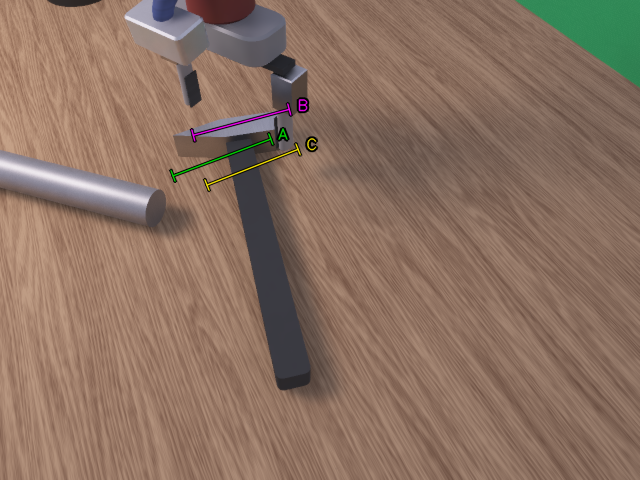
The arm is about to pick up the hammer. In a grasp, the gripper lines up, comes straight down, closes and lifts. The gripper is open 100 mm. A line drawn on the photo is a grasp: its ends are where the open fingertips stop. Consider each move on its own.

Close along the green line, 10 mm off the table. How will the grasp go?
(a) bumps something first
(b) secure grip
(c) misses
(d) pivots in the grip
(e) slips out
a

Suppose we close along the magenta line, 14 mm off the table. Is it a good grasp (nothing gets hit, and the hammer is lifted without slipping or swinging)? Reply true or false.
false
